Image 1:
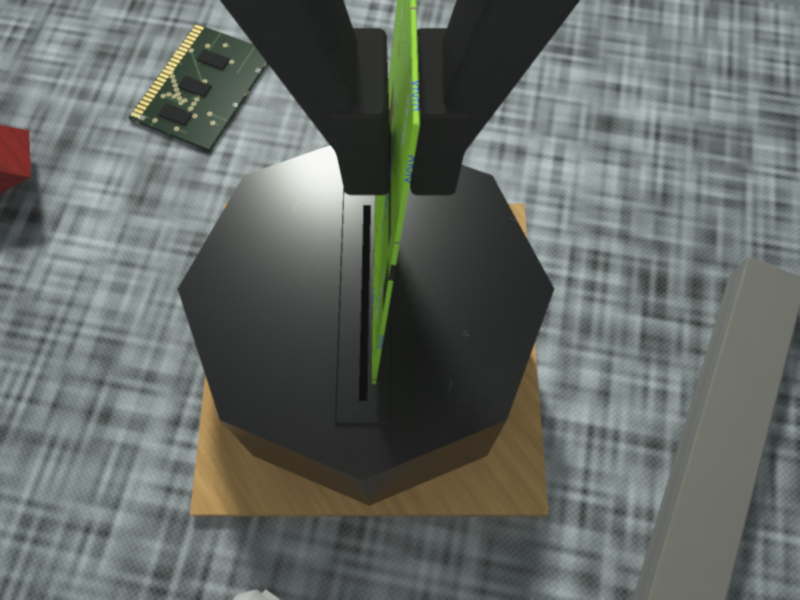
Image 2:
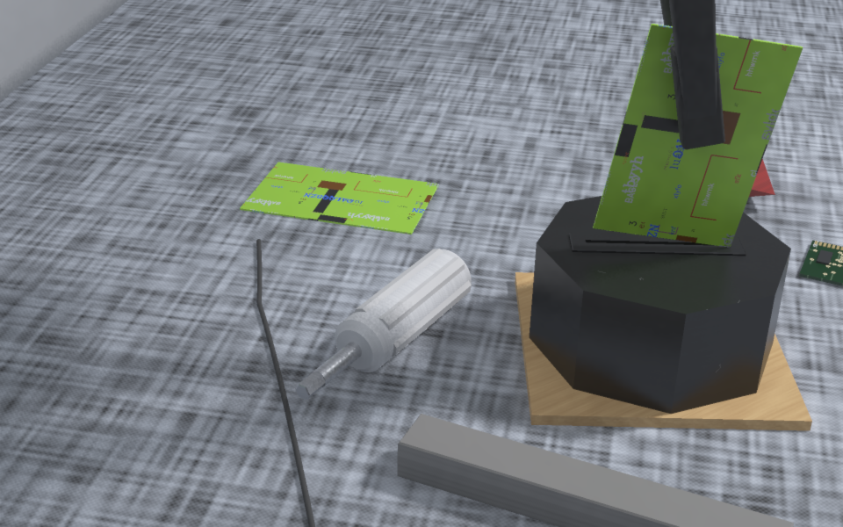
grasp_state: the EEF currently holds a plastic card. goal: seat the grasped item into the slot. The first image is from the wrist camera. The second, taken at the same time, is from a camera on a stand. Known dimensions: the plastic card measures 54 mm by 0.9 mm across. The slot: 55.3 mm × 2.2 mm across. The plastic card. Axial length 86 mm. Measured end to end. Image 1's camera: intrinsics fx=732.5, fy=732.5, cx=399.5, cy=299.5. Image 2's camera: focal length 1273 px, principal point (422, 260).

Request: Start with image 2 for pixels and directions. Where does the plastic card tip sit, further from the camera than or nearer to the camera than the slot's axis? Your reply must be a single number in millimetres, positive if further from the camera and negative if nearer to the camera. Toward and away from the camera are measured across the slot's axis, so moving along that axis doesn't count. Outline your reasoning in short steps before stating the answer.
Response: Image 2: leading end at (661, 237), slot at (656, 242)
Image 1: leading end at (374, 287), slot at (365, 297)
Let g be the gap along the axis, d the offset away from image 2's camera, and s the offset to the right in image 2
s ≈ 1.6 mm
In image 2 it looks 2.2 mm out along the axis: 0.88 g + 0.48 d = 2.2
In image 1 it looks 2.7 mm across the axis (right is positive): -0.94 d + 0.33 s = 2.7
Solving: g = 3.8 mm, d = -2.3 mm
Answer: -2.3
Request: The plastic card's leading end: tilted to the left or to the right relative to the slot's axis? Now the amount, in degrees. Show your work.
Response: Leading end at (661, 237)
50 mm back along its center line: (698, 125)
If it were straight, that would be at (677, 117)
The difference has a component of 21.2 px to the right
At about 2.81 px/mm, that's 21.2 / 2.81 = 7.5 mm
Its tail end leans asin(7.5 / 50) = 9° that way, so its leading end points to the left
Answer: 9 degrees left
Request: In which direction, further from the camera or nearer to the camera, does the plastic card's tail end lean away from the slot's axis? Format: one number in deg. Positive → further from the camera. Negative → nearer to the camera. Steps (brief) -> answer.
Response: If it were straight, the plastic card would be seen about 62° from end-on
It's seen about 58° from end-on
Its tail end leans 62 - 58 = 4° nearer to the camera, so its leading end points further from the camera
Answer: -4
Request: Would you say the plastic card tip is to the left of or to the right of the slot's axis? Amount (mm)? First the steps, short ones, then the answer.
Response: Leading end at (661, 237), slot at (656, 242)
Gap along the axis ≈ 3.7 mm
Pushed straight in, it lands at (660, 246)
Its miss has a component of 4.3 px to the right
Scale that way ≈ 2.63 px/mm
Offset = 4.3 / 2.63 = 1.6 mm
Answer: 1.6 mm right
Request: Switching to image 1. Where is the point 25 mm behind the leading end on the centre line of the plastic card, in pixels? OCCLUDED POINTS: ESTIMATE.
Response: (382, 229)
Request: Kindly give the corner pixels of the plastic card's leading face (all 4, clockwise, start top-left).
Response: (374, 207), (377, 208), (375, 379), (371, 379)
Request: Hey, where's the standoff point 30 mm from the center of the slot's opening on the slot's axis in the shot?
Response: (359, 243)
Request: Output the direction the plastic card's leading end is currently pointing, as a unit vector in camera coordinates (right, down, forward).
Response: [-0.10, 0.51, 0.85]
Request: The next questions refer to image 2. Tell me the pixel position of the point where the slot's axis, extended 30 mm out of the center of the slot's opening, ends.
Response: (665, 173)
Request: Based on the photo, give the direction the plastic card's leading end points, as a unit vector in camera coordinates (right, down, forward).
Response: [-0.16, 0.80, 0.58]
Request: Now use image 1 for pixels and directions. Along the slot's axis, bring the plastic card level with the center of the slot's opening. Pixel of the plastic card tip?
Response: (375, 293)
